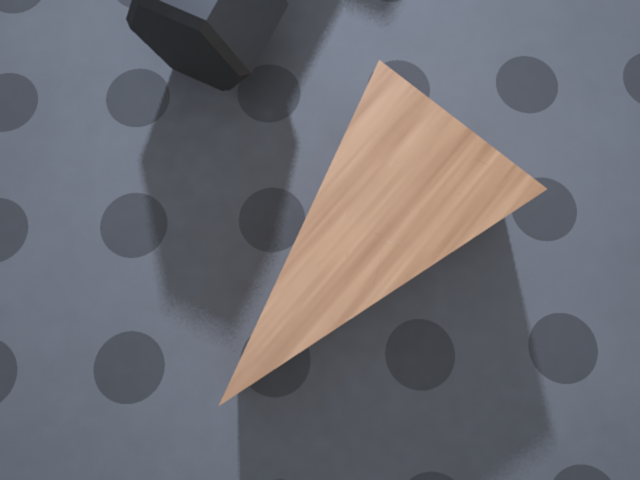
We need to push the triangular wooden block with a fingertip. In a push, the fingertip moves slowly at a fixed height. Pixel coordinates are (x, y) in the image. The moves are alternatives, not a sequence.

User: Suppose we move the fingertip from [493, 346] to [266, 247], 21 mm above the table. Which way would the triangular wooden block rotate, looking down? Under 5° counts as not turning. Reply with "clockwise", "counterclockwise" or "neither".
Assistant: clockwise

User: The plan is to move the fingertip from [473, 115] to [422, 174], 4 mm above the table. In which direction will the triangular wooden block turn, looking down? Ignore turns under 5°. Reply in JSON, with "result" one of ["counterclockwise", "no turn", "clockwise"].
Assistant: {"result": "no turn"}
